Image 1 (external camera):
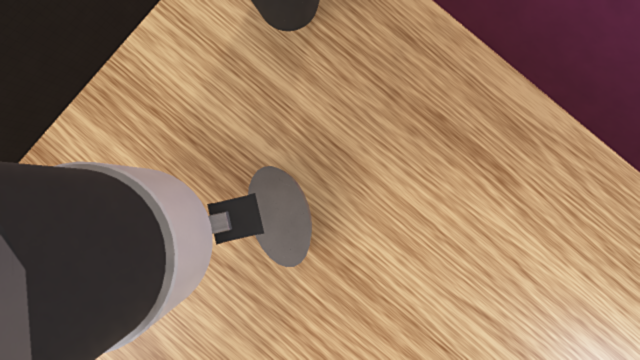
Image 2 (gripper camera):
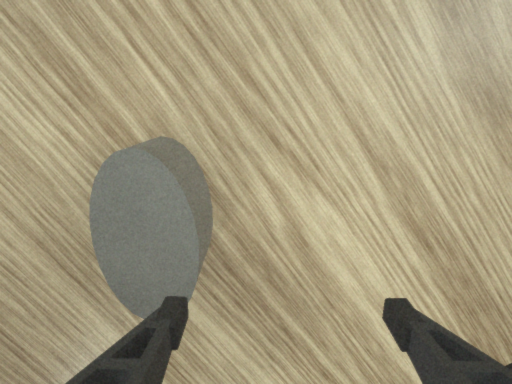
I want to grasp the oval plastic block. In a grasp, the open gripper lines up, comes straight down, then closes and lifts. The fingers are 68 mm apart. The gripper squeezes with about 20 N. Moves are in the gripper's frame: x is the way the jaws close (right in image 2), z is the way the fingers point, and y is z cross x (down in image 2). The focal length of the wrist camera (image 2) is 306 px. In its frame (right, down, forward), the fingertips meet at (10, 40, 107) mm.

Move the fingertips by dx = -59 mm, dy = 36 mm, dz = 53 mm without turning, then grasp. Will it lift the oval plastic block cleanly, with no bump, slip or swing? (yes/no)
no

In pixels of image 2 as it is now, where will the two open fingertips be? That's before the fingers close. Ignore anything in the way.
(106, 300) and (229, 300)

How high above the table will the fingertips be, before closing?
23 mm

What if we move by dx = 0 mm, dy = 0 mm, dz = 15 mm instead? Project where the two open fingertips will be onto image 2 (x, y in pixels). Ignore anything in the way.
(196, 283) and (368, 284)

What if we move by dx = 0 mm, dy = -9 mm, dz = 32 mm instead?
(202, 244) and (357, 245)

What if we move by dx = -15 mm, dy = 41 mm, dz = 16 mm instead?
(167, 364) and (323, 365)

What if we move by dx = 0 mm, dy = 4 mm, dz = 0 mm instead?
(189, 317) and (381, 318)

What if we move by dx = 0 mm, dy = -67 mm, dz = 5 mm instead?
(179, 107) and (402, 108)

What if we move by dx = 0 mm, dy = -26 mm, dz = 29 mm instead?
(199, 209) and (363, 210)

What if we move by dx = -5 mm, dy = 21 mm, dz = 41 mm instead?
(199, 289) and (336, 290)
